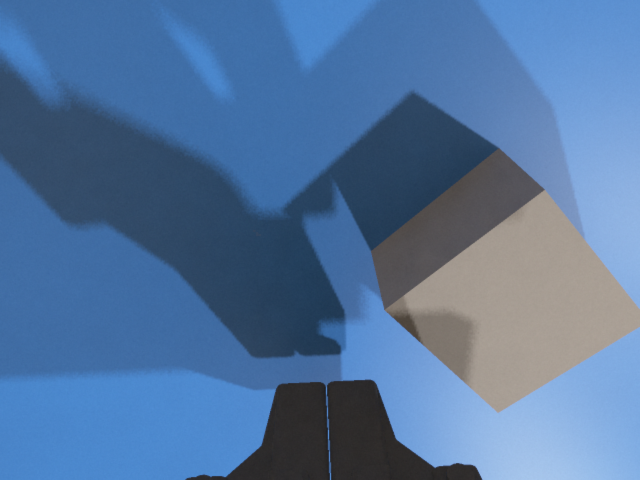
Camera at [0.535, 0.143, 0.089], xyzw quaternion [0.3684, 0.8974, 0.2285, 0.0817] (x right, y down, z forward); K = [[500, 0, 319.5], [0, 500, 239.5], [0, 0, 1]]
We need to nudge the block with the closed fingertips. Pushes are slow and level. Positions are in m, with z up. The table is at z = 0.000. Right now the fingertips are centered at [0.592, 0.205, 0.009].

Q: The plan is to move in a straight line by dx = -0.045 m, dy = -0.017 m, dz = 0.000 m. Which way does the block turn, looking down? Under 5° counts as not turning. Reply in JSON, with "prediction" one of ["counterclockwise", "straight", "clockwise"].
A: {"prediction": "clockwise"}
